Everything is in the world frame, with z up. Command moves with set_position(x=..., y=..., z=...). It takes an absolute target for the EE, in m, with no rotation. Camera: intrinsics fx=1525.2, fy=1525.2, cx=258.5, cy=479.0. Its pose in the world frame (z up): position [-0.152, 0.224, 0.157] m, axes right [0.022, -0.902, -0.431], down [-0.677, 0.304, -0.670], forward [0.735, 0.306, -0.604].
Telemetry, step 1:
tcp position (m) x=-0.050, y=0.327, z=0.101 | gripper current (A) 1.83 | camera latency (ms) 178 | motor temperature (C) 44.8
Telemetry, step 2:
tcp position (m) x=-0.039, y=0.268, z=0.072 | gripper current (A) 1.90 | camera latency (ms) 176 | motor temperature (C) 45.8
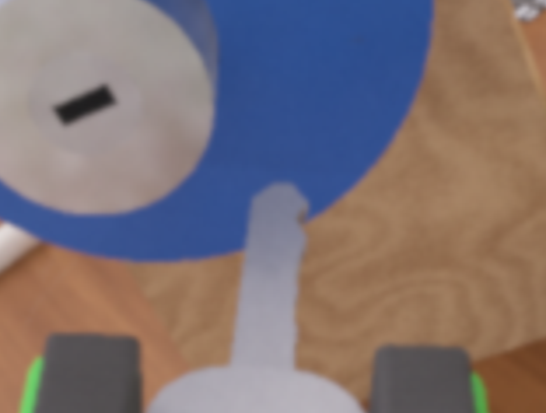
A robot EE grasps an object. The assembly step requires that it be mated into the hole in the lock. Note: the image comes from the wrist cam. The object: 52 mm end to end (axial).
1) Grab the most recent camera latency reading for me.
176 ms
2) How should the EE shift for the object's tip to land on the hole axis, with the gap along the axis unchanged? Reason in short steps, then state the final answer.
Now at x=-0.039, y=0.268, z=0.072
Move by x=0.000, y=0.015, z=0.018
x: -0.039 + 0.000 = -0.039
y: 0.268 + 0.015 = 0.283
z: 0.072 + 0.018 = 0.090
Answer: set_position(x=-0.039, y=0.283, z=0.090)
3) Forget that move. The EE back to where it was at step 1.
set_position(x=-0.050, y=0.327, z=0.101)
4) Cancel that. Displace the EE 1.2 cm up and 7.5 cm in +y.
set_position(x=-0.039, y=0.343, z=0.084)
